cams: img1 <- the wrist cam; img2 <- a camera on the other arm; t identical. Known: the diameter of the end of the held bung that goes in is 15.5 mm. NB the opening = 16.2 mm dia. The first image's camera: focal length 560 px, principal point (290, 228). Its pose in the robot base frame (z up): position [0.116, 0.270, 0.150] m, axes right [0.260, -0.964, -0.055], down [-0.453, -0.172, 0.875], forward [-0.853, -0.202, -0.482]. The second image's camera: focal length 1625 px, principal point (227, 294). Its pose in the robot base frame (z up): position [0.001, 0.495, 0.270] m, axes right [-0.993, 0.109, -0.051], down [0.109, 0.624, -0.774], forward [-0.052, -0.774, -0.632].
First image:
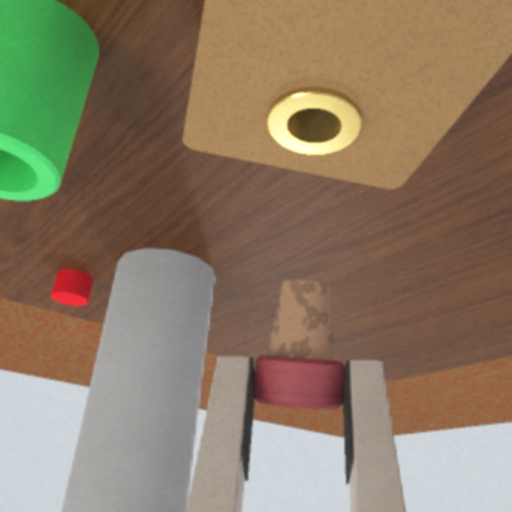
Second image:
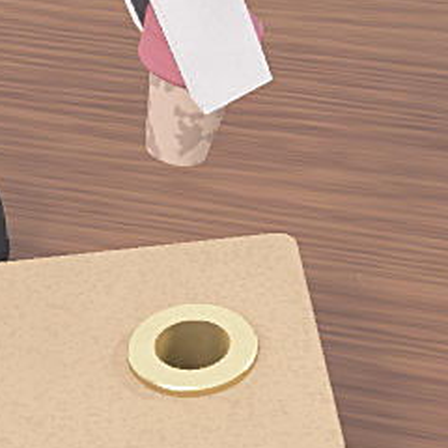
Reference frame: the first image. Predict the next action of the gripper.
Tilt the held bung's rear end 16 deg to the near side, pivoting on its tip. Then guide it straight in.

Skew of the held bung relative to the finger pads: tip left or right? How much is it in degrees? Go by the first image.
3 deg right
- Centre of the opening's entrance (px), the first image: (314, 126)
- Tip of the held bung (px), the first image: (305, 283)
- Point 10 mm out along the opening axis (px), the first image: (312, 154)
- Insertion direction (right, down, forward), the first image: [0.06, -0.87, 0.48]
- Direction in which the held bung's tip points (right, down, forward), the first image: [0.07, -0.97, 0.22]
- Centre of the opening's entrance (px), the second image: (192, 344)
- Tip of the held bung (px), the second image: (175, 149)
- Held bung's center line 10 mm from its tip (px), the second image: (186, 104)
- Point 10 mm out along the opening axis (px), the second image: (189, 308)
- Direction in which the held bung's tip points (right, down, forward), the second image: [-0.21, 0.80, 0.55]
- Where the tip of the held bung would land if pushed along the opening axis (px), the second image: (192, 345)
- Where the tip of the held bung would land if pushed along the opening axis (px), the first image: (313, 126)
